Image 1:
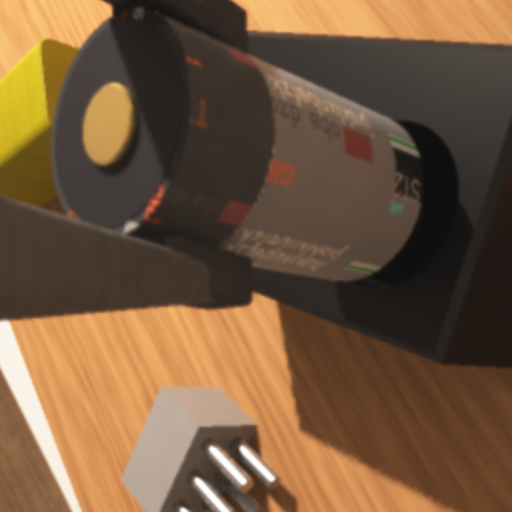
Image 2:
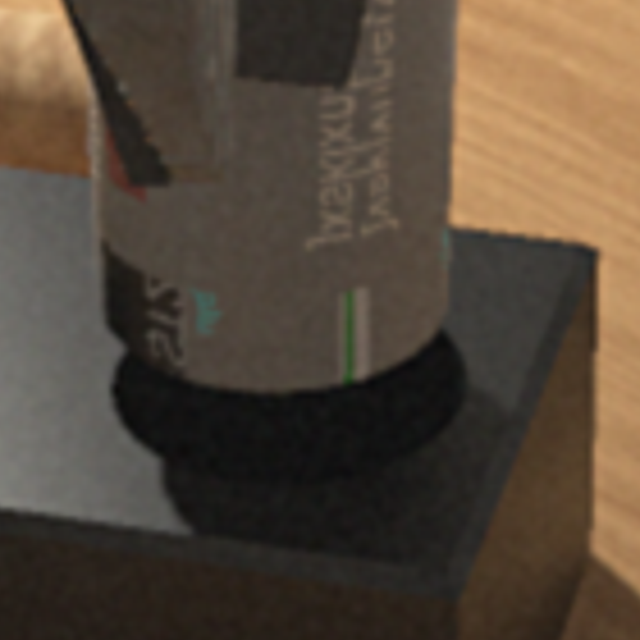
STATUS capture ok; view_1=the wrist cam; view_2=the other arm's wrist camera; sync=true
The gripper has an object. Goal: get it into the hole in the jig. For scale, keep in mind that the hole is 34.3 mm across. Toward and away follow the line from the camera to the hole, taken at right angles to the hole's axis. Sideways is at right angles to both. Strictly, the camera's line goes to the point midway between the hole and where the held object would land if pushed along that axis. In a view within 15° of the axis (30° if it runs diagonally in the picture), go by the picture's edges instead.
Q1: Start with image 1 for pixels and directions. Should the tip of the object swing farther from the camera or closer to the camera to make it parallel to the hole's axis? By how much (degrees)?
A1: 2 deg closer
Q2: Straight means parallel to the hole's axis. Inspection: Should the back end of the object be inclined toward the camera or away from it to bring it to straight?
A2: The back end should be inclined 2° away from the camera.
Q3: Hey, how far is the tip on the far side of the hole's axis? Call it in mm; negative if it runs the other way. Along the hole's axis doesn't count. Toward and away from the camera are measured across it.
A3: 1
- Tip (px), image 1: (351, 199)
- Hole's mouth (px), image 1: (384, 205)
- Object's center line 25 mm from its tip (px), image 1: (270, 174)
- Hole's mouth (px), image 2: (289, 379)
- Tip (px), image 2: (272, 294)
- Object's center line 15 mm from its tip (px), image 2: (272, 156)
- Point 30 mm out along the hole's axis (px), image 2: (277, 106)
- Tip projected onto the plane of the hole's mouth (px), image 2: (277, 381)
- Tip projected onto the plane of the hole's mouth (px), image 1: (379, 207)
